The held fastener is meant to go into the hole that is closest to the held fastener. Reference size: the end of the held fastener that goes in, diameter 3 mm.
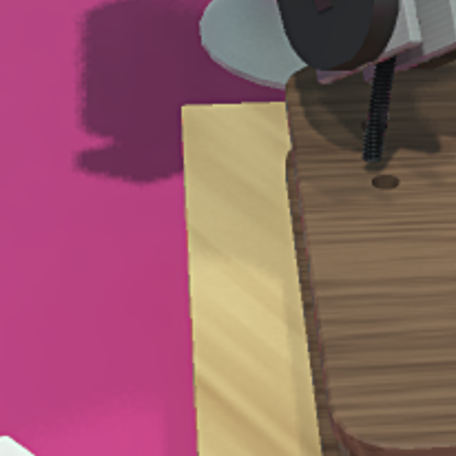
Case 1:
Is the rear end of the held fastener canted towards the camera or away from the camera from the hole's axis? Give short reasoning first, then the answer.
If it were straight, the held fastener would be seen about 59° from end-on
It's seen about 77° from end-on
Its rear end leans 77 - 59 = 18° away from the camera, so its tip points towards the camera
Final answer: away
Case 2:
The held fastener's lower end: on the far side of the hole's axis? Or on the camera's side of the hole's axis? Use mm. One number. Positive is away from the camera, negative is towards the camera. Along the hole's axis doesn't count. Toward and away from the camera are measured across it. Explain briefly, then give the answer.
Tip at [371, 160], hole at [385, 182]
Gap along the axis ≈ 2.0 mm
Pushed straight in, it lands at [371, 172]
Its miss has a component of 9.7 px away from the camera
Scale that way ≈ 3.72 px/mm
Offset = 9.7 / 3.72 = 2.6 mm
Final answer: 2.6
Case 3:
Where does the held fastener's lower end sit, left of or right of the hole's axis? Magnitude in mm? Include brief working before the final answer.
Tip at [371, 160], hole at [385, 182]
Gap along the axis ≈ 2.0 mm
Pushed straight in, it lands at [371, 172]
Its miss has a component of 14.8 px left
Scale that way ≈ 7.09 px/mm
Offset = 14.8 / 7.09 = 2.1 mm
Final answer: left, 2.1 mm
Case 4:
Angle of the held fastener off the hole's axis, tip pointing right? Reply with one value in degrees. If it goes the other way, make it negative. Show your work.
Tip at [371, 160]
10 mm back along its center line: [381, 91]
If it were straight, that would be at [372, 98]
The difference has a component of 8.9 px right
At about 7.17 px/mm, that's 8.9 / 7.17 = 1.2 mm
Its rear end leans asin(1.2 / 10) = 7° that way, so its tip points left
Final answer: -7
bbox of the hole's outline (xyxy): [371, 174, 399, 189]
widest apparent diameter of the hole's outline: 28 px
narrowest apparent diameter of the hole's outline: 15 px
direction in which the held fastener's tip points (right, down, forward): [-0.15, 0.97, 0.19]
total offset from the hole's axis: 3.3 mm
